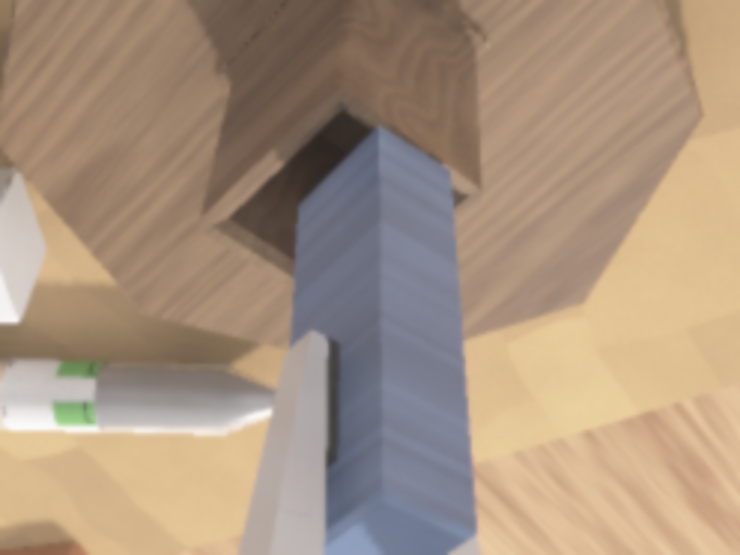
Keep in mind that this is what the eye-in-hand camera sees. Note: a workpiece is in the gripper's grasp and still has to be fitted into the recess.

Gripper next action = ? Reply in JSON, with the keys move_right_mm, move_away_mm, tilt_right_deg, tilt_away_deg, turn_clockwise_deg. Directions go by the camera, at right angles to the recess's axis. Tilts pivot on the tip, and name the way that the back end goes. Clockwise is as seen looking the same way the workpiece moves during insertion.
{"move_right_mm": -4.5, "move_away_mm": 5.4, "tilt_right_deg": -3, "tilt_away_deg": -2, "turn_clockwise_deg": 2}
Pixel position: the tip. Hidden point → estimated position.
[373, 185]
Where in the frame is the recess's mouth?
[338, 210]
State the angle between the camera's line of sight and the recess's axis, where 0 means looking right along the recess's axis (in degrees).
40°
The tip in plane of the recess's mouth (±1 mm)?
yes
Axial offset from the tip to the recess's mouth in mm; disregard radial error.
0.4 mm
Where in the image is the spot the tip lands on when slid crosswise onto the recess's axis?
[337, 213]
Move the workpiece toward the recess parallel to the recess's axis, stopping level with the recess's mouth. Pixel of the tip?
[373, 183]
